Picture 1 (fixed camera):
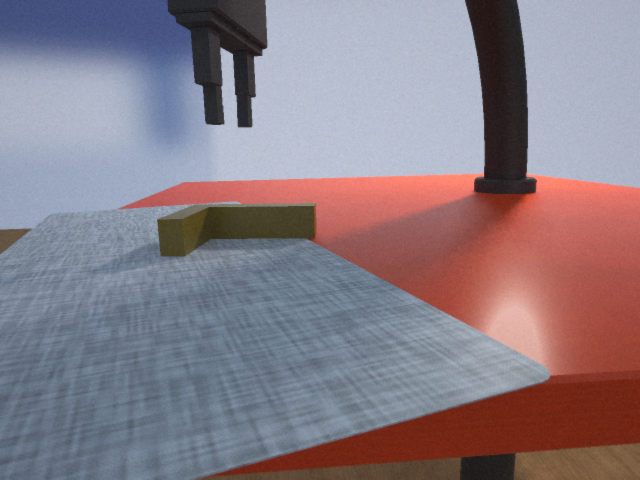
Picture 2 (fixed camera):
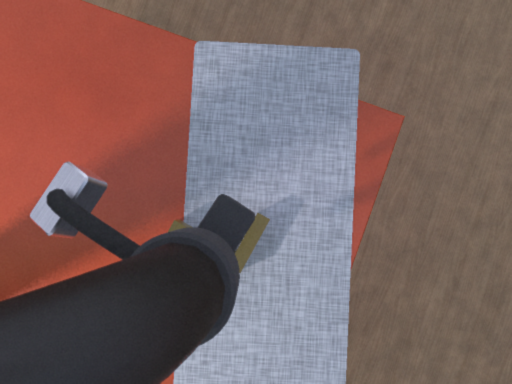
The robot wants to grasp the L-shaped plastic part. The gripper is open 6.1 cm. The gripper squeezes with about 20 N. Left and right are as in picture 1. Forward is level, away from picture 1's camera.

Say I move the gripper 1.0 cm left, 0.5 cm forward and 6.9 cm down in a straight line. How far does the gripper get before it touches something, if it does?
All the way
